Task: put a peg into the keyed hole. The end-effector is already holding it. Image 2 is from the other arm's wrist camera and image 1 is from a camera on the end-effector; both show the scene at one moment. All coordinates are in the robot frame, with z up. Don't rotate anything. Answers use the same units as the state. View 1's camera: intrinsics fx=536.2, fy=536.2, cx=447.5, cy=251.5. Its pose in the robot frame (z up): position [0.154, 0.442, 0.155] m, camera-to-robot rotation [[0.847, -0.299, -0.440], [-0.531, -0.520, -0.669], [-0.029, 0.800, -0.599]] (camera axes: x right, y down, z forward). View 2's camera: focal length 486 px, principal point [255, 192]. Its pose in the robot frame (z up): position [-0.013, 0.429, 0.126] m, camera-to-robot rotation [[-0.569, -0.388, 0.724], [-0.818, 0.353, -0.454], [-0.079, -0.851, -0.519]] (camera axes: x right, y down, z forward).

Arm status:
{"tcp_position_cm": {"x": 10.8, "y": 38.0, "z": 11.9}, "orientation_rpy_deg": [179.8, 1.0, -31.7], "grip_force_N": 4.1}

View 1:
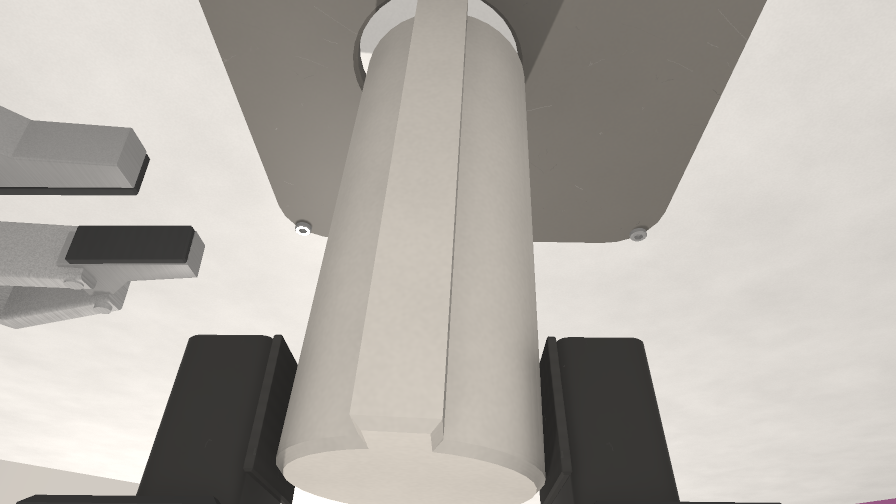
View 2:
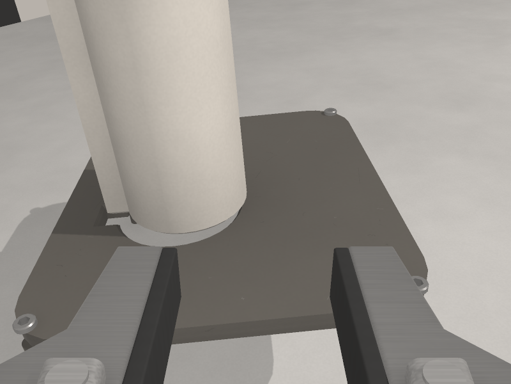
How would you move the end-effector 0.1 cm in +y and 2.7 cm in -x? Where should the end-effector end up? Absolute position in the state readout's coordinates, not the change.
{"x": 8.1, "y": 38.1, "z": 11.9}

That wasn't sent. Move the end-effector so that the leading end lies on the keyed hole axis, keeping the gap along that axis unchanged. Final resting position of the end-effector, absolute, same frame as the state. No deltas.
{"x": 10.8, "y": 38.3, "z": 11.9}
